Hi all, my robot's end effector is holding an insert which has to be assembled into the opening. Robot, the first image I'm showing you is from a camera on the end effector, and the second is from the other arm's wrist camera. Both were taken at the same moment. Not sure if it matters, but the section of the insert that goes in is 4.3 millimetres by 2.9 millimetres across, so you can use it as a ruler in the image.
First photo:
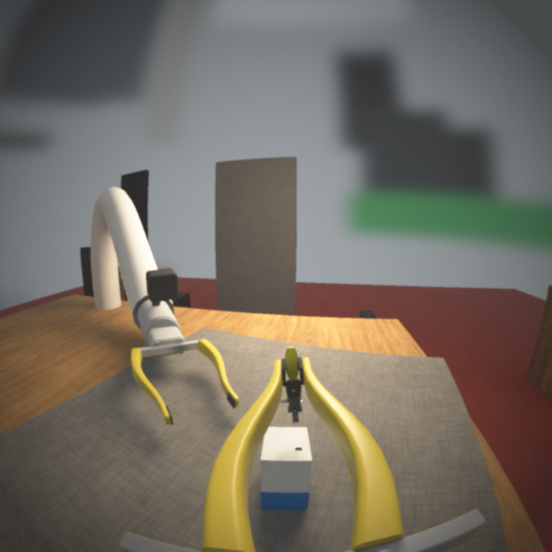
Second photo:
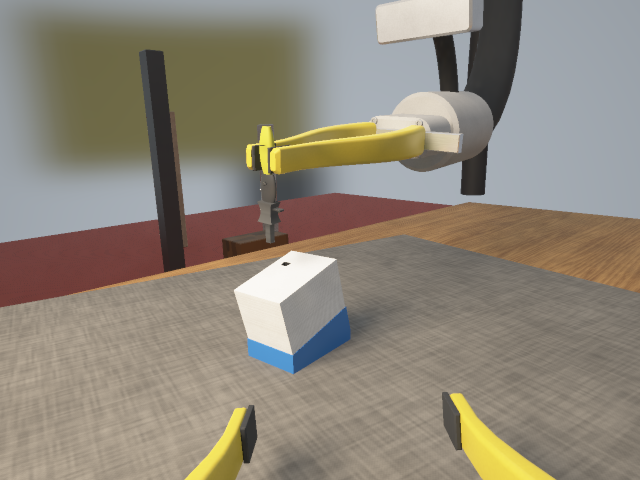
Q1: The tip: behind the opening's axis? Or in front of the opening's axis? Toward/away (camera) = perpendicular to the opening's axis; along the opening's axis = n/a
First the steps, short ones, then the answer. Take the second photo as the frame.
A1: The second photo: tip at (270, 242), opening at (285, 264)
The first photo: tip at (295, 421), opening at (298, 448)
Let g be the gap along the axis, d the offset away from the second photo's camera, and s the offset to the right in the second photo
s ≈ -5.2 mm
In the second photo it looks 12.8 mm out along the axis: 0.9 g + 0.44 d + 0.01 s = 12.8
In the first photo it looks -3.0 mm across the axis (right is positive): 0.8 d - 0.6 s = -3.0
Solving: g = 18.0 mm, d = -7.6 mm
Final answer: in front
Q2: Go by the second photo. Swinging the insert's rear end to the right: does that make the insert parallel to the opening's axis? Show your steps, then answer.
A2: Tip at (270, 242)
50 mm back along its center line: (266, 141)
If it were straight, that would be at (245, 145)
The difference has a component of 21.4 px to the right
At about 2.15 px/mm, that's 21.4 / 2.15 = 10.0 mm
Its rear end leans asin(10.0 / 50) = 12° that way, so its tip points to the left
Final answer: no
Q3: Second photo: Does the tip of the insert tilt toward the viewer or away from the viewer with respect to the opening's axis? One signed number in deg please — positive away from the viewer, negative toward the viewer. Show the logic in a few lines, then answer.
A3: If it were straight, the insert would be seen about 67° from end-on
It's seen about 71° from end-on
Its rear end leans 71 - 67 = 4° away from the viewer, so its tip points toward the viewer
Final answer: -4
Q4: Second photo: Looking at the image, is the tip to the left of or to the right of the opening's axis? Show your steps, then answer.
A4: Tip at (270, 242), opening at (285, 264)
Gap along the axis ≈ 17.9 mm
Pushed straight in, it lands at (277, 272)
Its miss has a component of 9.8 px to the left
Scale that way ≈ 1.88 px/mm
Offset = 9.8 / 1.88 = 5.2 mm
Final answer: left
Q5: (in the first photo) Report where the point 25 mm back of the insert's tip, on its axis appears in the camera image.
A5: (293, 392)
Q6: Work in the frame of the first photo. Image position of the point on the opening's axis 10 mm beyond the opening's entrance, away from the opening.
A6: (299, 437)
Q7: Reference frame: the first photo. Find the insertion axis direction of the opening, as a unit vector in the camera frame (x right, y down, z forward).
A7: [-0.01, 1.00, -0.07]
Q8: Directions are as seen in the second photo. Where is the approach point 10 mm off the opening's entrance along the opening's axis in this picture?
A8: (281, 247)
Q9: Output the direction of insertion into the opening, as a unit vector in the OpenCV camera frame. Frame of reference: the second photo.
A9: [0.18, 0.89, 0.42]
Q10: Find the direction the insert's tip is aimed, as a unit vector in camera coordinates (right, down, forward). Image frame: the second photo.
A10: [-0.01, 0.94, 0.34]
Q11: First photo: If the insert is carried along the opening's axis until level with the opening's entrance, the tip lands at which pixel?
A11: (294, 442)
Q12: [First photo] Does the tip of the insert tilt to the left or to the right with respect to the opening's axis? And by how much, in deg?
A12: right, 4°
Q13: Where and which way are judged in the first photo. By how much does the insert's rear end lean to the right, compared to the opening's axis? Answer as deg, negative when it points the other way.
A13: -4
